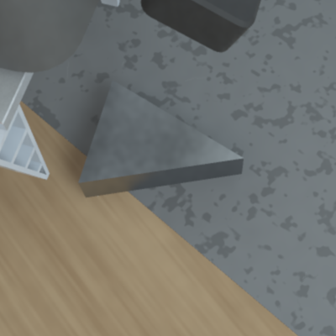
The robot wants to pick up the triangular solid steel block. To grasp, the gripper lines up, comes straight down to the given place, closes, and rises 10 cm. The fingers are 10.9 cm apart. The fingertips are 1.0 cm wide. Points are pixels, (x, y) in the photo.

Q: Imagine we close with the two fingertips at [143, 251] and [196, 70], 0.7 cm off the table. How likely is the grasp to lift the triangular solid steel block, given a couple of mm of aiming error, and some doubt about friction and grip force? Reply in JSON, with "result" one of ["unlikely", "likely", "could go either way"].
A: {"result": "could go either way"}
